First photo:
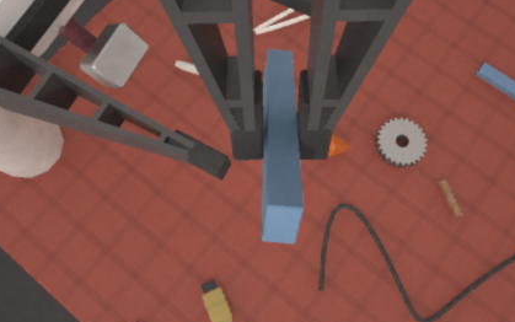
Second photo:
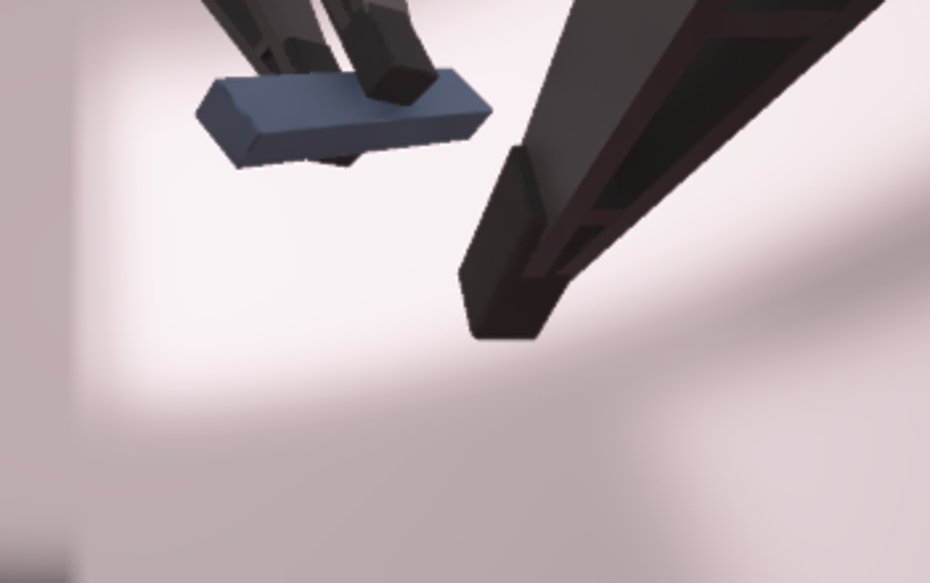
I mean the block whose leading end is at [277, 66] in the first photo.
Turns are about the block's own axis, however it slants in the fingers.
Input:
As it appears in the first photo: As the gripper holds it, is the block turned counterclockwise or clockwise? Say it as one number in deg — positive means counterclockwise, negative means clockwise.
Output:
-7.3
